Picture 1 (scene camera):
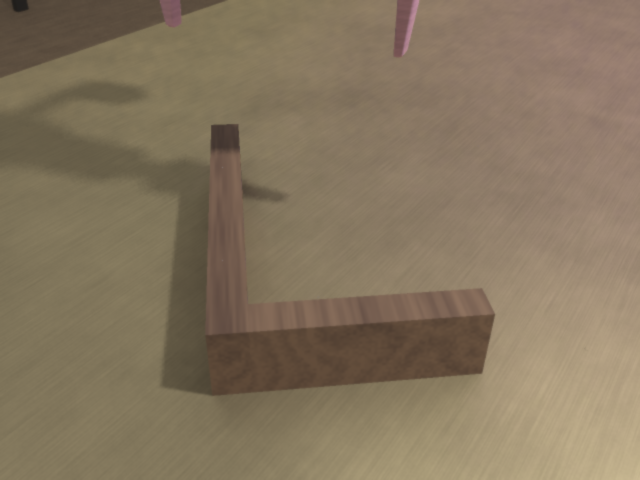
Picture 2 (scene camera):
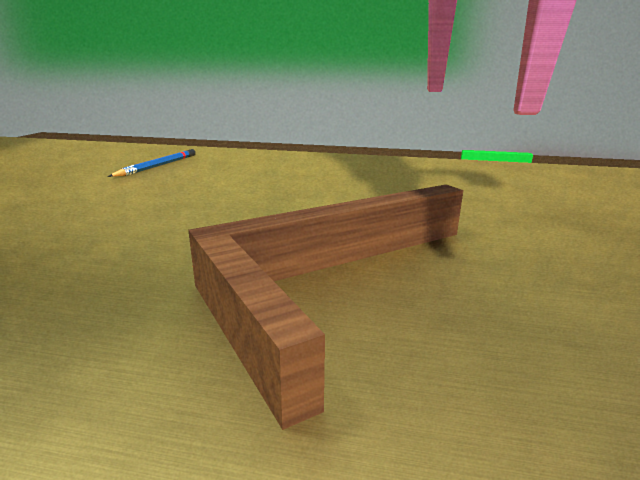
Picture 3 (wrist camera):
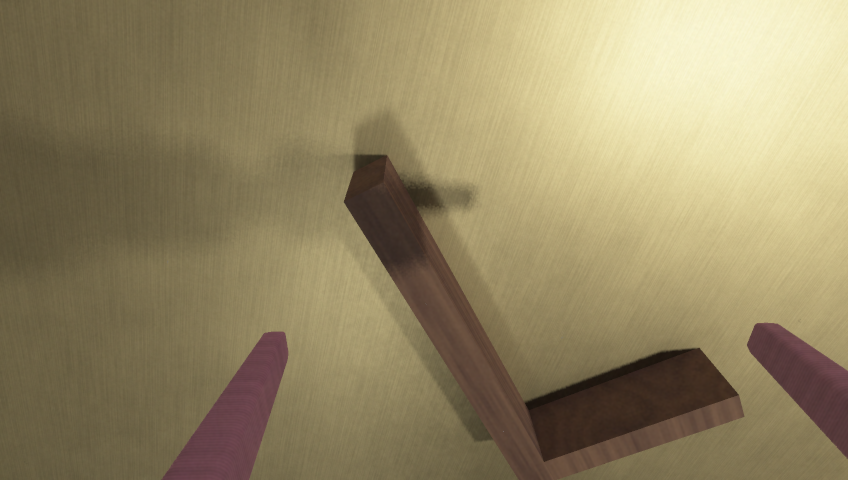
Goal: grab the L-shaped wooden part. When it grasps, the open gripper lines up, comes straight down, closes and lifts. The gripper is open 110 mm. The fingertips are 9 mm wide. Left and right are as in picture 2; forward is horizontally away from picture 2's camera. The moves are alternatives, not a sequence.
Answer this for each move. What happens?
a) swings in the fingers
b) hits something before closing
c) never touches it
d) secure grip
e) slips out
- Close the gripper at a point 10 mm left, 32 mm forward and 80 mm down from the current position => a
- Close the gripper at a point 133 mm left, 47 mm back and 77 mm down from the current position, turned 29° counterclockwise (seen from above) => b
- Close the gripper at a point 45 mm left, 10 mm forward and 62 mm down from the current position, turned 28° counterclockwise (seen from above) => d
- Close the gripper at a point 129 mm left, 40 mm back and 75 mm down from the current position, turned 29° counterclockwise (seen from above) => b
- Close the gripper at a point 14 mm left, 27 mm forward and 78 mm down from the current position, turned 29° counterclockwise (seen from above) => d
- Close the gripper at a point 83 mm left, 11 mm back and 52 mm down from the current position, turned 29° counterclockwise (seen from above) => c
